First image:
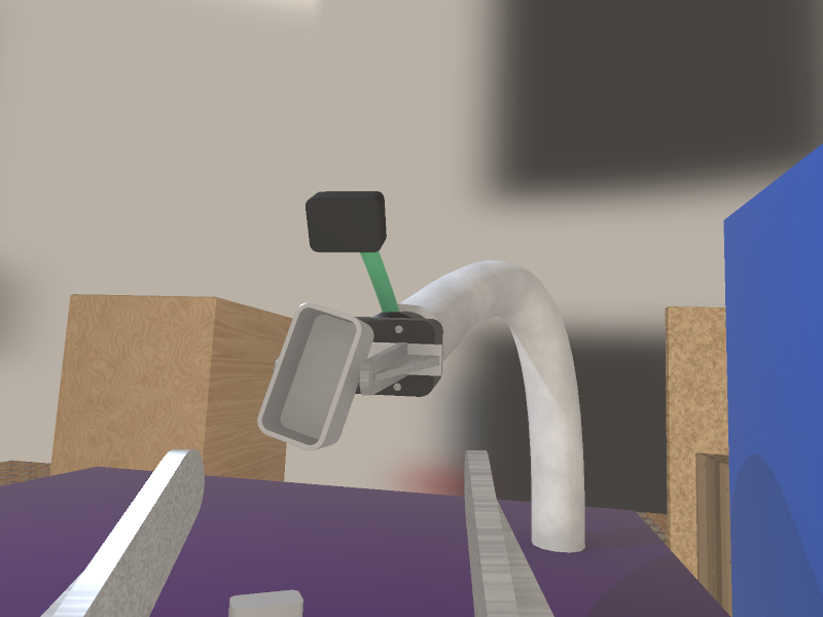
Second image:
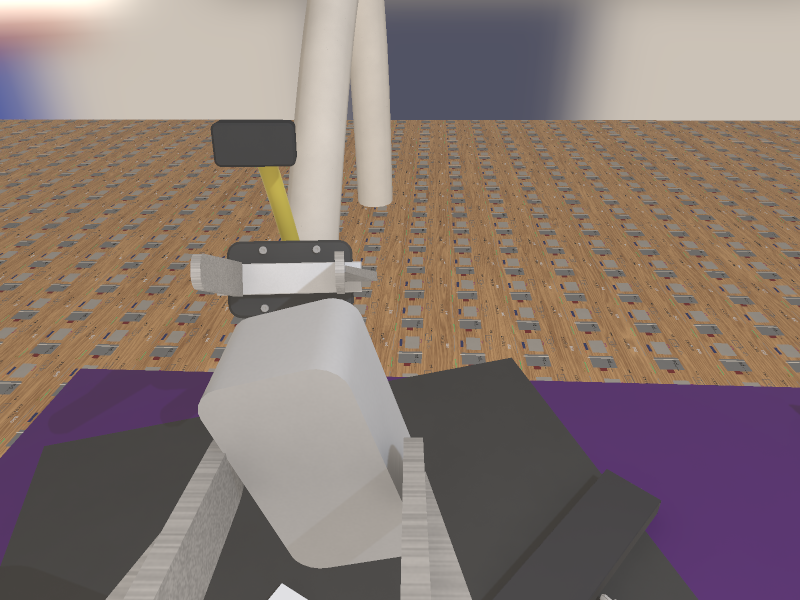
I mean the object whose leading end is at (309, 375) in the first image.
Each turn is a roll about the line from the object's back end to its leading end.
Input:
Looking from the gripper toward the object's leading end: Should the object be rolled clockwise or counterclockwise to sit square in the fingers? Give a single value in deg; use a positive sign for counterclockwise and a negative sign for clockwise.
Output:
-16
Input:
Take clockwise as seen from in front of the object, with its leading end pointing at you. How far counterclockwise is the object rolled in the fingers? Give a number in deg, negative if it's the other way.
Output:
-16
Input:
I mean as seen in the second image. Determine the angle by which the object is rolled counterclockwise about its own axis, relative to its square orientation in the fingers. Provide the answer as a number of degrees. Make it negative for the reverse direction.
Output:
16
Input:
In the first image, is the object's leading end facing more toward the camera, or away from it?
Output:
Toward
